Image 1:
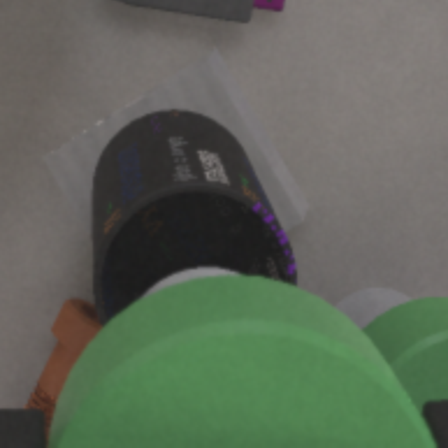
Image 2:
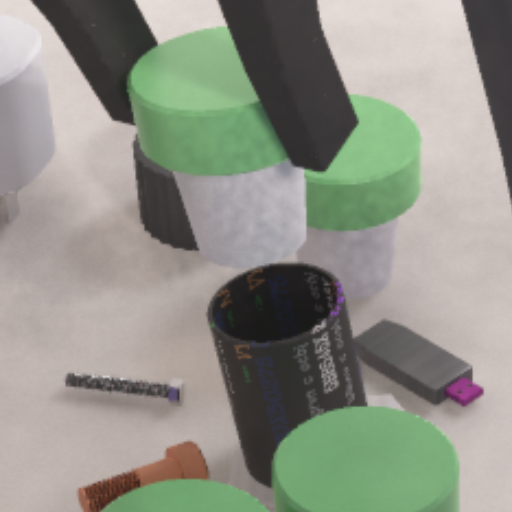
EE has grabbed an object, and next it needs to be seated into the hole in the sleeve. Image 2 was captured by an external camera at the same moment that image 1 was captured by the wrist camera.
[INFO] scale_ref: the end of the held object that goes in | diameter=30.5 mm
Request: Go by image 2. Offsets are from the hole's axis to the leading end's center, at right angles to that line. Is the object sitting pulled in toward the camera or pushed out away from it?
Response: Pulled in toward the camera, 1 mm.
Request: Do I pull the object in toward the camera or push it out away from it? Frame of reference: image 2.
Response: Push it out away from the camera, 1 mm.
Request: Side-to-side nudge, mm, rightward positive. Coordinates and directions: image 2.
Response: 2 mm
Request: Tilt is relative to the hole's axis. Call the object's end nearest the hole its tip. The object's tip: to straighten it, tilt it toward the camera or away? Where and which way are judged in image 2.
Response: Away, by 4°.
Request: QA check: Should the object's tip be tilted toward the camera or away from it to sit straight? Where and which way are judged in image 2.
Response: The tip should be tilted 4° away from the camera.
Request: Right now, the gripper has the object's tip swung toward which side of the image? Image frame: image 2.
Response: Left
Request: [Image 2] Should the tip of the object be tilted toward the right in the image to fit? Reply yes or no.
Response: yes
